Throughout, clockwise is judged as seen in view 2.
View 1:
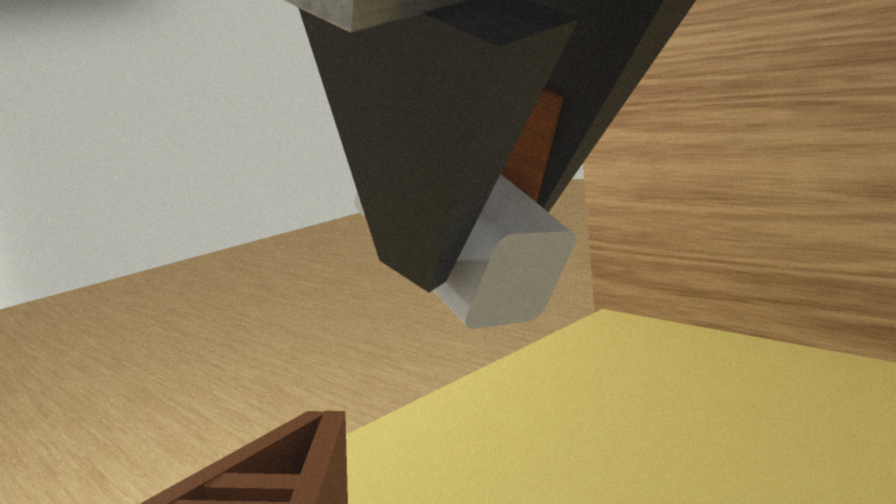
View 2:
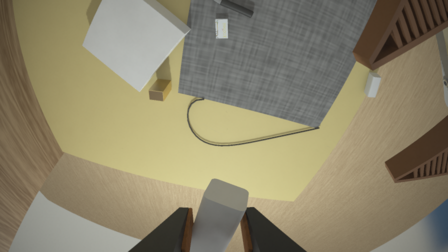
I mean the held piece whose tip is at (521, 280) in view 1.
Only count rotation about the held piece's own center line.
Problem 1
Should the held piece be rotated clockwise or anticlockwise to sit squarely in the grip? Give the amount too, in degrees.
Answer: 13.2° anticlockwise

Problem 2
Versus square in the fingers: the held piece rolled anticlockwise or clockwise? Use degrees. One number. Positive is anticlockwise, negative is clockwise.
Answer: -13.2
